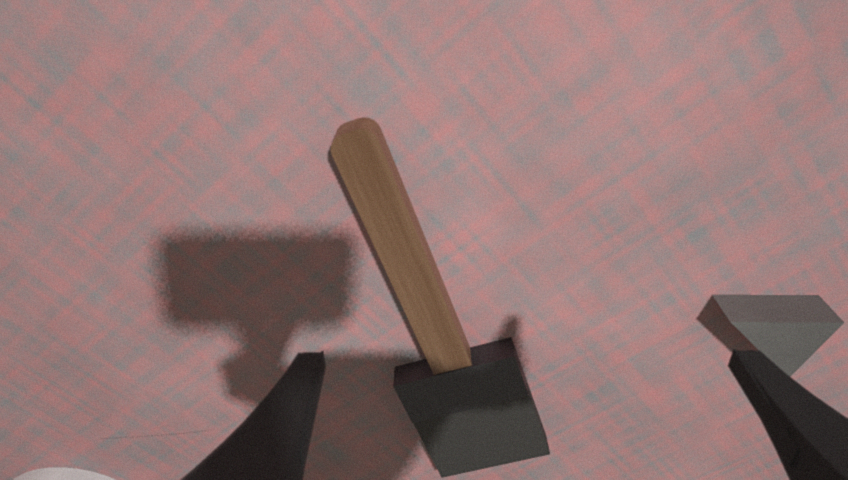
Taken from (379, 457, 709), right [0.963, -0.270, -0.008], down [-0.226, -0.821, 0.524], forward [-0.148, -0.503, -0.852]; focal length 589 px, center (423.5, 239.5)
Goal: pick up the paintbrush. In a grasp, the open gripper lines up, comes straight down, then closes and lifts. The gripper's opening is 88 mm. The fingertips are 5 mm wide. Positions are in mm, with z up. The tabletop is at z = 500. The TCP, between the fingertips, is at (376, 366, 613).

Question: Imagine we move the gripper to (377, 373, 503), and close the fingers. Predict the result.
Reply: A finger hits the paintbrush on the way in.

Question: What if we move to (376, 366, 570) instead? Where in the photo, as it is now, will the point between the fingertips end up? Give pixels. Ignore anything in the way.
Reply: (504, 250)

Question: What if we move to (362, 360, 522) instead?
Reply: (453, 200)

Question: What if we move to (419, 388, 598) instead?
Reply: (699, 191)

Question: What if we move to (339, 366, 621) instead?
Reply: (362, 418)
